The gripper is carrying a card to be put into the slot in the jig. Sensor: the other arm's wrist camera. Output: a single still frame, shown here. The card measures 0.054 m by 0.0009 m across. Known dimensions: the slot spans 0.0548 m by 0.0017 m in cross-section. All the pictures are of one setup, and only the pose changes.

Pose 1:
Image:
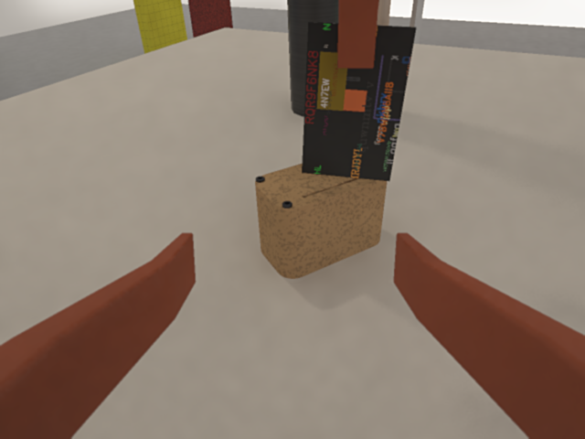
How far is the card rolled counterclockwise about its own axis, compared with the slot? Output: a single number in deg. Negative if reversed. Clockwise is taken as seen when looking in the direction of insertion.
-39.3

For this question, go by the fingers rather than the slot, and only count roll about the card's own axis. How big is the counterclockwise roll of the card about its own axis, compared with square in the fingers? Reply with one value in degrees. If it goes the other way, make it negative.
-3.0

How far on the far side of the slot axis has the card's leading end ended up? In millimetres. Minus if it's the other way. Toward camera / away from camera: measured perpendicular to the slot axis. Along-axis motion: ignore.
-2.1

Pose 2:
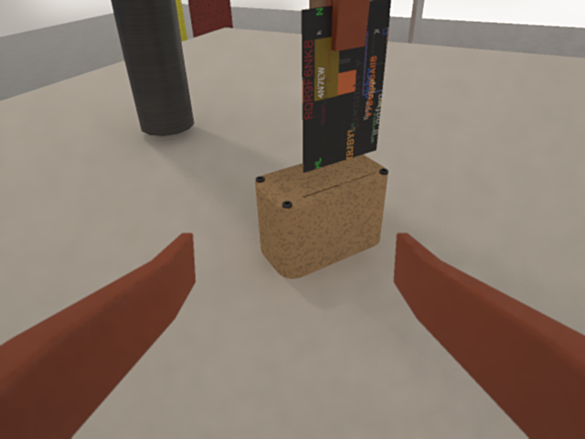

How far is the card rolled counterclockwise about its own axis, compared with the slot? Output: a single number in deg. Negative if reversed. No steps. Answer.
0.0

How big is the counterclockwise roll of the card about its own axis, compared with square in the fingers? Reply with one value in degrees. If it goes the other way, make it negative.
0.0

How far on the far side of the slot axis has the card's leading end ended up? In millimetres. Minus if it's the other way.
0.0
